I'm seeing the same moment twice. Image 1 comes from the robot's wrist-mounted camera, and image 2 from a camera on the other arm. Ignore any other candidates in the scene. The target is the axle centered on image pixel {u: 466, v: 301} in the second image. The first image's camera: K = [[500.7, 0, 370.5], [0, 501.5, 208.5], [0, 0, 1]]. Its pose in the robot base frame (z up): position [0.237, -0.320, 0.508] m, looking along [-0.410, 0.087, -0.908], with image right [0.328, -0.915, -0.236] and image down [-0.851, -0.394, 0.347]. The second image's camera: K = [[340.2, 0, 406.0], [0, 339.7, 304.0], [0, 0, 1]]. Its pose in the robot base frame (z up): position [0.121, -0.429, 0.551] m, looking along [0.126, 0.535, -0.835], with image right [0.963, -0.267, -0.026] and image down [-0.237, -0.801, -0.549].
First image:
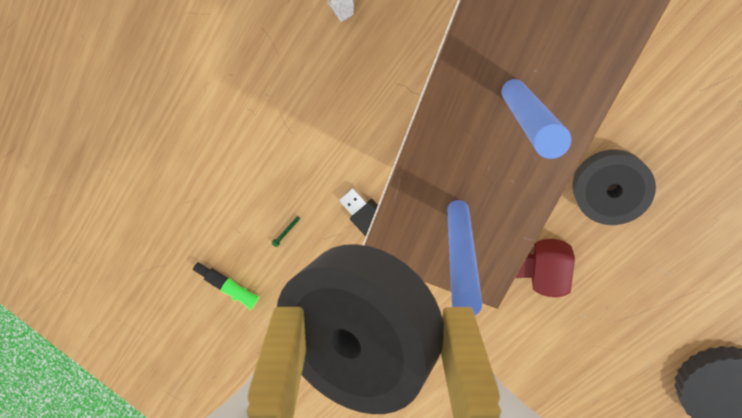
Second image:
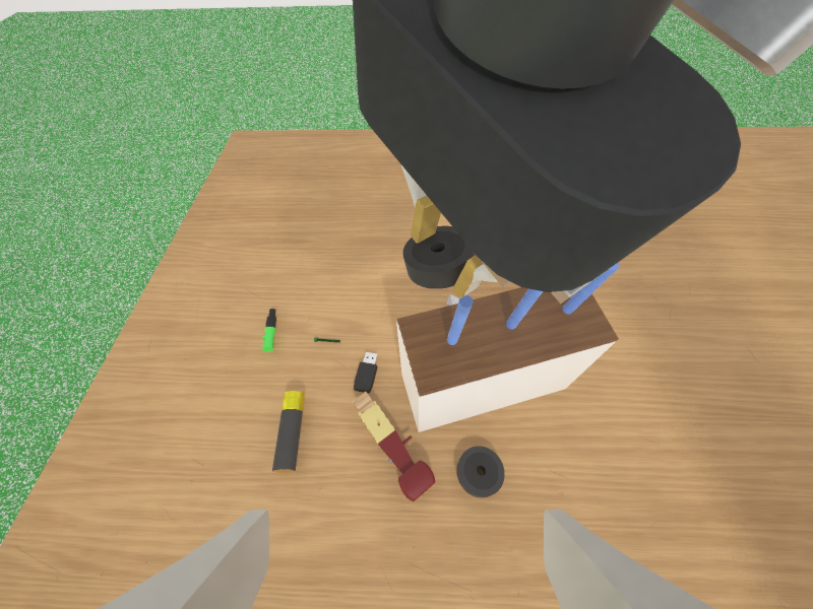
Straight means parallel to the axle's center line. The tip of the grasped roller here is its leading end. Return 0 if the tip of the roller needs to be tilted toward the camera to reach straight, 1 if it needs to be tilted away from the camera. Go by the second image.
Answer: 1
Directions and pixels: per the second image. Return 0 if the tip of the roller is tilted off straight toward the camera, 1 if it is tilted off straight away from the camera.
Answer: 0
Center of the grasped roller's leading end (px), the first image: [371, 313]
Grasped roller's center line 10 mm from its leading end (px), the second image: [438, 251]
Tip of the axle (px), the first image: [467, 304]
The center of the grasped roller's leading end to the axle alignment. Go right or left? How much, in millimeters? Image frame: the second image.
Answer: Right, 18 mm
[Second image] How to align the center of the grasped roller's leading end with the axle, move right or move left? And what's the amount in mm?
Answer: Right, 18 mm
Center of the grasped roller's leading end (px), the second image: [440, 265]
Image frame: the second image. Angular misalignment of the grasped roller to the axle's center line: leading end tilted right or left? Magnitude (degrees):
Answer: Right, 16 degrees
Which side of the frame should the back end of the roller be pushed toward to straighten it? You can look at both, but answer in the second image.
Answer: Right
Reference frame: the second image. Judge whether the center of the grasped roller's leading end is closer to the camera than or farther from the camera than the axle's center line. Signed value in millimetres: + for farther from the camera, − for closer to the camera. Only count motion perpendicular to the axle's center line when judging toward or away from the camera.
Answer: +14
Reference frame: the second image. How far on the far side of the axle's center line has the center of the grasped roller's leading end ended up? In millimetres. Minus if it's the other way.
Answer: +14
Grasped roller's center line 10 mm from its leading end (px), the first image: [350, 337]
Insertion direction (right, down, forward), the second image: [-0.01, 0.45, 0.89]
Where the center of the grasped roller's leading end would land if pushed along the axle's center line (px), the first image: [374, 299]
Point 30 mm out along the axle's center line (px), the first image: [475, 395]
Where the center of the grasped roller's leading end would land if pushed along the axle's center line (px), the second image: [439, 271]
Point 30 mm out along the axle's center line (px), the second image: [477, 271]
